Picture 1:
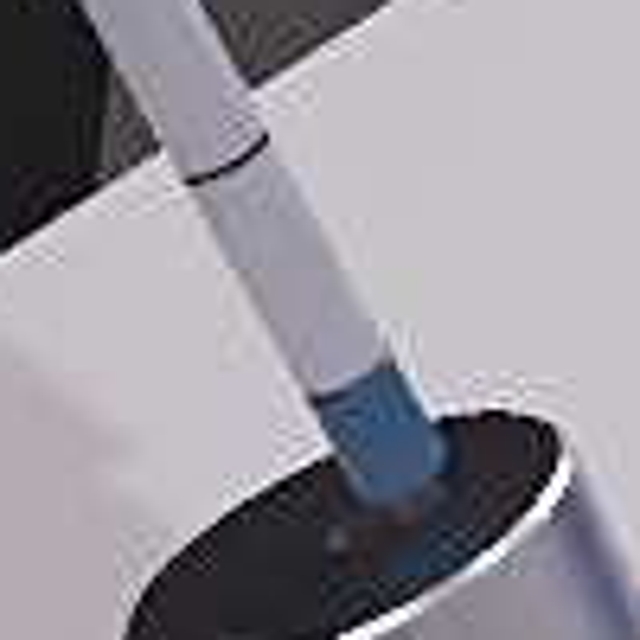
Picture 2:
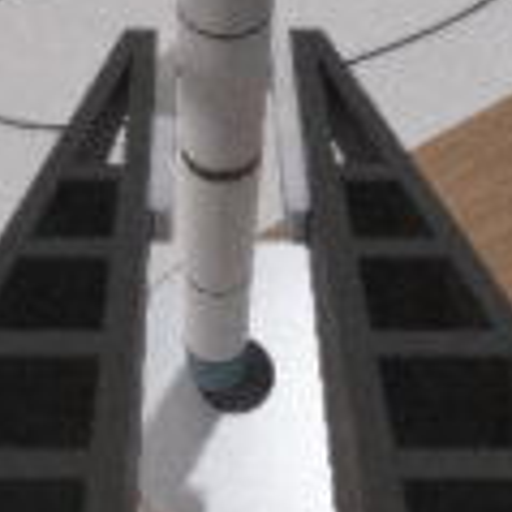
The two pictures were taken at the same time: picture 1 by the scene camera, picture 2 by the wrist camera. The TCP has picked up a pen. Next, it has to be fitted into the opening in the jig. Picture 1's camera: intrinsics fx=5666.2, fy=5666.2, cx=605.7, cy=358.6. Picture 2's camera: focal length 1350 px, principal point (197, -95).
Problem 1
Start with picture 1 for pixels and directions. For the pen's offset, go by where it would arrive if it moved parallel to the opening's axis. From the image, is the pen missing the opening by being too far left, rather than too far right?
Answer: No
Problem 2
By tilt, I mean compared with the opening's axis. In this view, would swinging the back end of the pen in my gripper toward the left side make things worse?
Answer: Yes
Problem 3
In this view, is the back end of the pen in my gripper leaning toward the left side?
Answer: Yes
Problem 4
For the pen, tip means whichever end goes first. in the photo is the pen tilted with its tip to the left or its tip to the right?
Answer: right
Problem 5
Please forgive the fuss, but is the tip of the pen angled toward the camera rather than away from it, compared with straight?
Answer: No
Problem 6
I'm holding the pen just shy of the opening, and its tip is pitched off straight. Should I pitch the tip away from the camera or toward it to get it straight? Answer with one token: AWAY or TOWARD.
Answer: TOWARD
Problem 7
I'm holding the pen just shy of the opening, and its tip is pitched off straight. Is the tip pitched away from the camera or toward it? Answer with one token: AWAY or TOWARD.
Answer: AWAY
